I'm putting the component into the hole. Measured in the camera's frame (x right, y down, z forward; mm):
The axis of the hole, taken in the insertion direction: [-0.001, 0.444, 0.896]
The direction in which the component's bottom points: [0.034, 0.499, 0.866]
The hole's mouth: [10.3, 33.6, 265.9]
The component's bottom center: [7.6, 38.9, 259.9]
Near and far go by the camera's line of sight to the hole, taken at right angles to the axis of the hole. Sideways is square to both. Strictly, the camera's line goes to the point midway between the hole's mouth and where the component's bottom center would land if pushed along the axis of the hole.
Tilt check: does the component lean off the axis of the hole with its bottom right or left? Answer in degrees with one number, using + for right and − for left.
2

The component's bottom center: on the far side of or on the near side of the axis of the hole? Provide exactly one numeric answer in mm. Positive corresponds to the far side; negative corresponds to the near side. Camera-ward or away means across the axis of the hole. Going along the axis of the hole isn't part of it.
-8

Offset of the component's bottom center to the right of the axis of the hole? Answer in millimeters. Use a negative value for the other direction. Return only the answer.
-2
